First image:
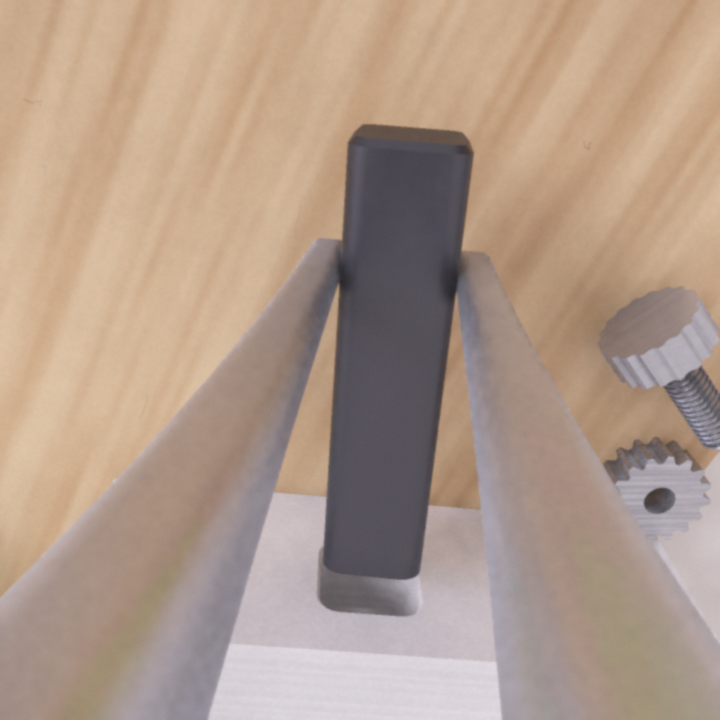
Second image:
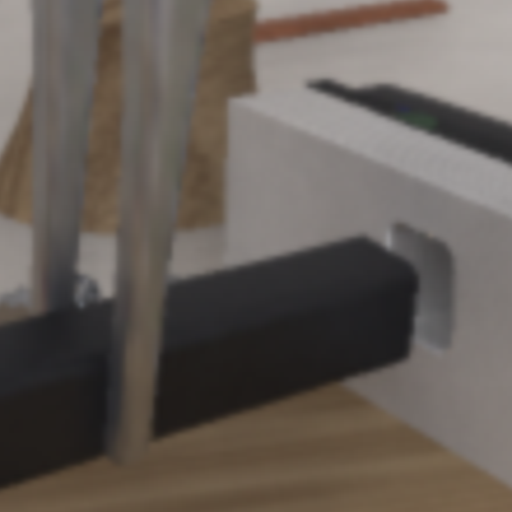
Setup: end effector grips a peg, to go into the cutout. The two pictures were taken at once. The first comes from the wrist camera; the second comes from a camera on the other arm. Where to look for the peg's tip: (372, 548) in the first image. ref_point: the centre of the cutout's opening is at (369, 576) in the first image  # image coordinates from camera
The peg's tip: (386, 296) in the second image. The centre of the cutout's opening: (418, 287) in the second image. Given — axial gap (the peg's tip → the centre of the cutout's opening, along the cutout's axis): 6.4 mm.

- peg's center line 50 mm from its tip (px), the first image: (397, 286)
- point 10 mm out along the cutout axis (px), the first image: (375, 533)
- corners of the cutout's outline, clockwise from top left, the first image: (321, 542), (413, 549), (421, 615), (319, 608)
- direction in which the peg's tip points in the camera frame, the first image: [-0.07, 0.91, 0.41]
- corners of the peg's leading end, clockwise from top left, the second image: (363, 236), (420, 270), (411, 357), (355, 320)
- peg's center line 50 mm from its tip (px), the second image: (106, 375)
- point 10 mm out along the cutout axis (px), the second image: (368, 300)
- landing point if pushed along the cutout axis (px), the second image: (418, 287)
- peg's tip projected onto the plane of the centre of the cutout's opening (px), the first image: (368, 576)
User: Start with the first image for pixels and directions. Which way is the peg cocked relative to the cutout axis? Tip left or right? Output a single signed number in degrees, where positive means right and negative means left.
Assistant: 3
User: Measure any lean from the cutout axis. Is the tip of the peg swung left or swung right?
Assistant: It's swung right.
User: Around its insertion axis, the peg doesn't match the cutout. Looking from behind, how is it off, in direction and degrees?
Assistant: Clockwise by 5°
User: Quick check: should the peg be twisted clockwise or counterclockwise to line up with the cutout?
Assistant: counterclockwise
